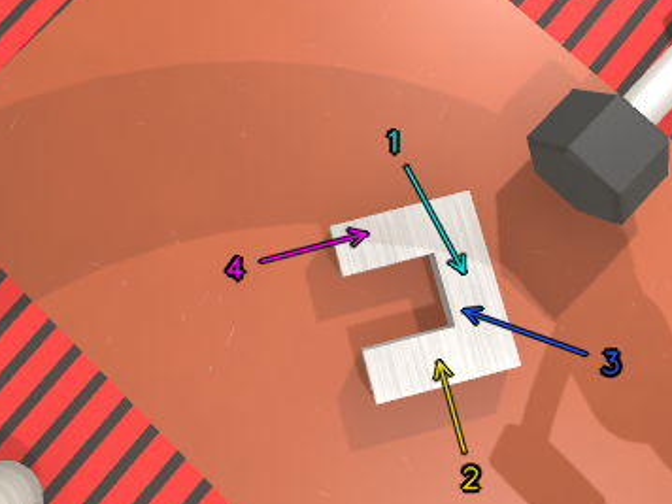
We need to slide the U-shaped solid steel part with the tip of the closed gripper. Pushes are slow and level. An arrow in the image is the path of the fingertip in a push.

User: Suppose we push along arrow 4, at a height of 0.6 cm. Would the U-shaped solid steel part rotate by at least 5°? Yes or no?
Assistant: Yes
